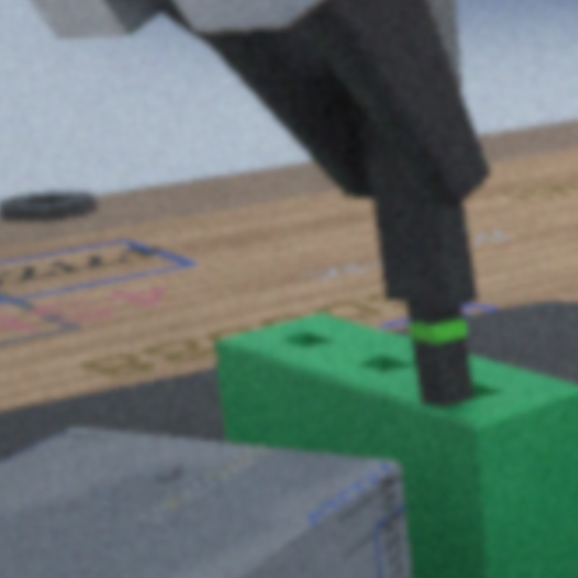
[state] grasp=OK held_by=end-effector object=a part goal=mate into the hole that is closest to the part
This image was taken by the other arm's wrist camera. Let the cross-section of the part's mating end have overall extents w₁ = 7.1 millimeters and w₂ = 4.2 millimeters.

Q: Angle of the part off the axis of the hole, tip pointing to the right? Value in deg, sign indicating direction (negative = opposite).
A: 3

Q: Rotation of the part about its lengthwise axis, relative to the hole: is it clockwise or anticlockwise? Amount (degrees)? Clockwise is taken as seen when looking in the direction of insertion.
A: Unclear from this view: somewhere between 11° clockwise and 19° anticlockwise. A closer look or another angle would help.

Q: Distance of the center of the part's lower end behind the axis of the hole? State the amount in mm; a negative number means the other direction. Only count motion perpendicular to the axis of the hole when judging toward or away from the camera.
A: -5

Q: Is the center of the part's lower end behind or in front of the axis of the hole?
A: In front

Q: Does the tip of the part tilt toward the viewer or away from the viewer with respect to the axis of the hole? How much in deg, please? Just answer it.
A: 4° toward

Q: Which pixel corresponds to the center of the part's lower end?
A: (445, 401)

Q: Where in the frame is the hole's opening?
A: (471, 390)

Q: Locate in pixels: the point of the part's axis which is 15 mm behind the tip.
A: (429, 289)

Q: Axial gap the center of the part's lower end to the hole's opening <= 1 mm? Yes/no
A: Yes

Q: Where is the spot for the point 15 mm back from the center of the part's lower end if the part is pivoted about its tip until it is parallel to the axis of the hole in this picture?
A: (436, 290)

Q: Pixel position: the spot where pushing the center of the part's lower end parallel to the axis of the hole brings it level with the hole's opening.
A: (445, 404)
